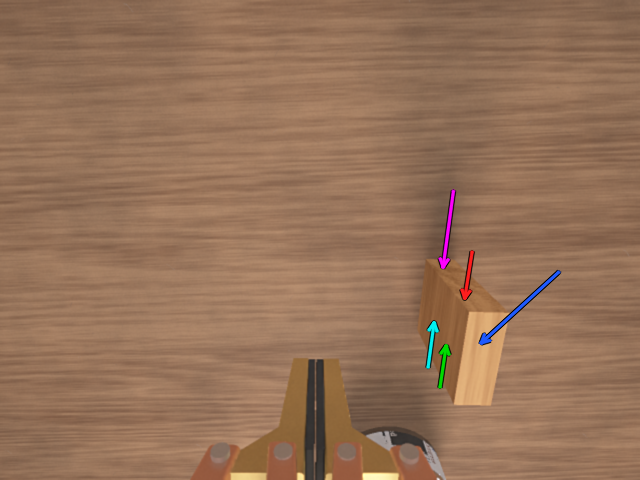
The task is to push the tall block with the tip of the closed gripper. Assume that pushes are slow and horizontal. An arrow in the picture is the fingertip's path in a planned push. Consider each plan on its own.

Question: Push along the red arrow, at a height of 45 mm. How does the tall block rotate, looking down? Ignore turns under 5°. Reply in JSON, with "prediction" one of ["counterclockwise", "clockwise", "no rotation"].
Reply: {"prediction": "no rotation"}

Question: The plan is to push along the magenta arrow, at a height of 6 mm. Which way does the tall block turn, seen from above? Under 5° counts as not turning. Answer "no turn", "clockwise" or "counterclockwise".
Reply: no turn

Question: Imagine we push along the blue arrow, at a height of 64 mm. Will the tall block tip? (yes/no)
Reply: yes
